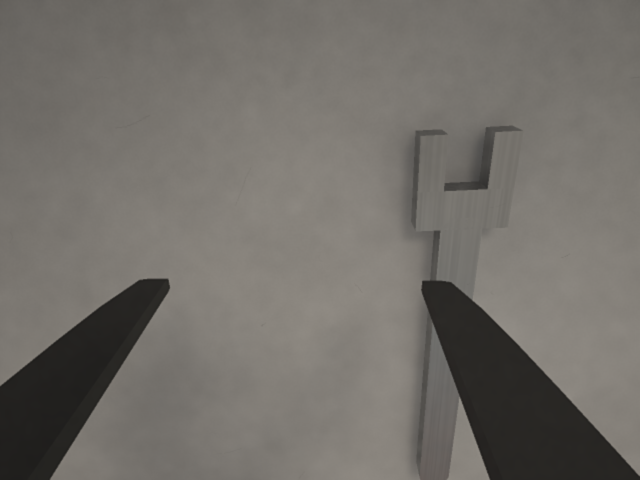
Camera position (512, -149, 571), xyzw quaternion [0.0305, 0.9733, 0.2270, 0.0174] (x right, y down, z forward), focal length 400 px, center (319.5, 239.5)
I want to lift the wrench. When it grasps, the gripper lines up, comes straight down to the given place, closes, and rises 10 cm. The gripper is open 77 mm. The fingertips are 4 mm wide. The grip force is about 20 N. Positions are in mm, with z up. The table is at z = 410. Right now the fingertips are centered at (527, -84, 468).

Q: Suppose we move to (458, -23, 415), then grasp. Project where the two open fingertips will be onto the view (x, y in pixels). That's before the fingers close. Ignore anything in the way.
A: (377, 326) and (538, 327)

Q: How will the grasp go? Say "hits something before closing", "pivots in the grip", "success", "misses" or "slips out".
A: success

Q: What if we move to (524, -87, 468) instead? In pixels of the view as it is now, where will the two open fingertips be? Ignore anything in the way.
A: (175, 275) and (430, 277)

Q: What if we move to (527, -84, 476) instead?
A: (158, 299) and (428, 301)
